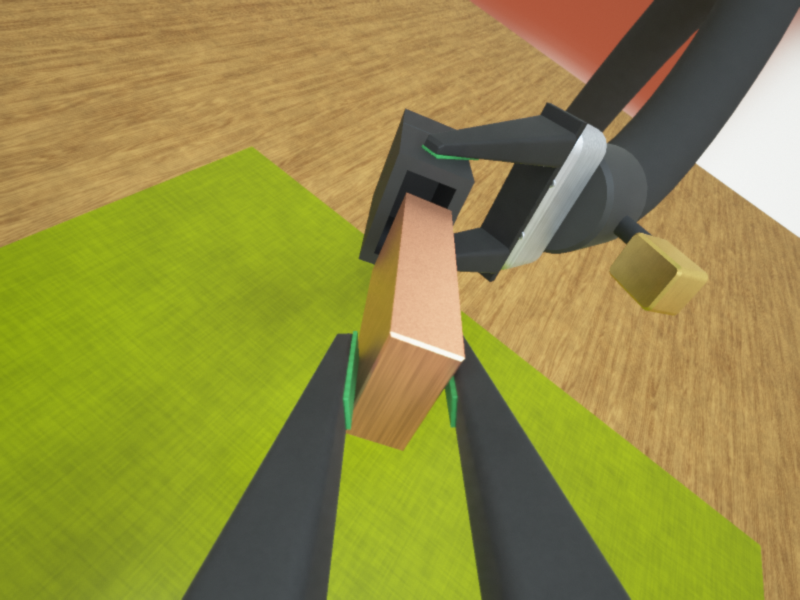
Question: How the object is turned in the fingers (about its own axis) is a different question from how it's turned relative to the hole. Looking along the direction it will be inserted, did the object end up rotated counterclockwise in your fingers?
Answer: No
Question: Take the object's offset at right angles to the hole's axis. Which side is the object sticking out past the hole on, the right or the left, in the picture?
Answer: left
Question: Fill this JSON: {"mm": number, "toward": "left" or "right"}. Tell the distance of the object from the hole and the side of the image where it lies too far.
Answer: {"mm": 1, "toward": "left"}
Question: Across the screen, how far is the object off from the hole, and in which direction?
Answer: 1 mm to the left
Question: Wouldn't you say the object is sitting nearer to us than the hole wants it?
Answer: No
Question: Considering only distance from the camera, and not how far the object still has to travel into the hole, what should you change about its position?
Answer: Move it closer to the camera
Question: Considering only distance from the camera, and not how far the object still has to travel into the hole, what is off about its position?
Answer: It is too far from the camera
